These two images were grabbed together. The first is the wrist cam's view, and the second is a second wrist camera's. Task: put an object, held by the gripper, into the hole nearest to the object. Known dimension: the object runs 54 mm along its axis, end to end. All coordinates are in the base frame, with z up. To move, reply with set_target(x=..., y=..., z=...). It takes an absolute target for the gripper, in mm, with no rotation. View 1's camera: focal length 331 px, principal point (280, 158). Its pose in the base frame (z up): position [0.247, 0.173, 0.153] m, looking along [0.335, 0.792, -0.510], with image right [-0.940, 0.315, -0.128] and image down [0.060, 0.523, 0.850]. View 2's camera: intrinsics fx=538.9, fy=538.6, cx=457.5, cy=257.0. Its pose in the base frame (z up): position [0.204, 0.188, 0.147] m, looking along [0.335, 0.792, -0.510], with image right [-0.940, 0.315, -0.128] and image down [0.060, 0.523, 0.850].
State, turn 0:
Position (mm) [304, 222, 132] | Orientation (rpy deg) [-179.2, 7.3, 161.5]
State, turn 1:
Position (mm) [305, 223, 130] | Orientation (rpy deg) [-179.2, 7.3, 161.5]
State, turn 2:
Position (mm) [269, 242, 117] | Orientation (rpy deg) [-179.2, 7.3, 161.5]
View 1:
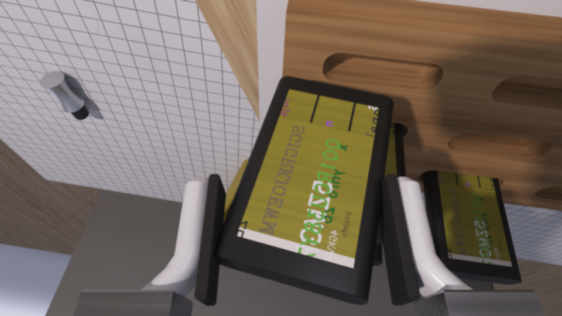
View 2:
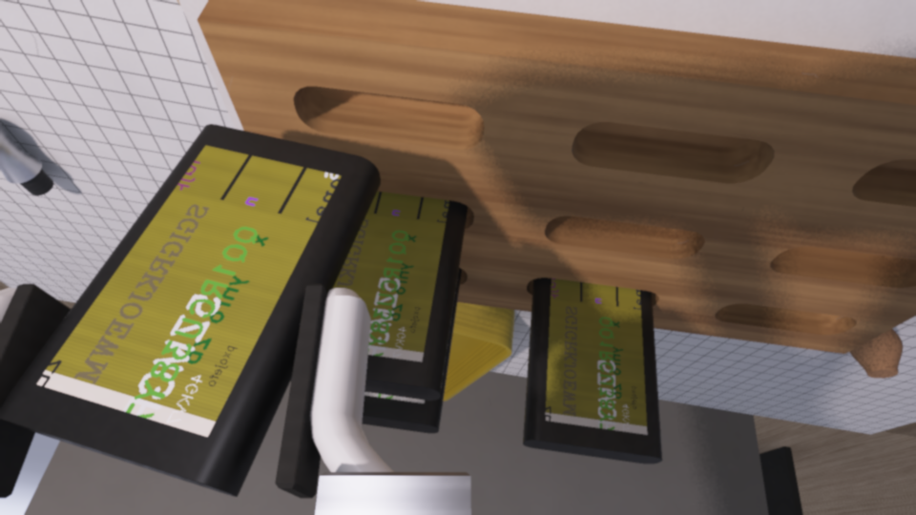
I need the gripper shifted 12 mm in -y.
set_target(x=269, y=230, z=117)
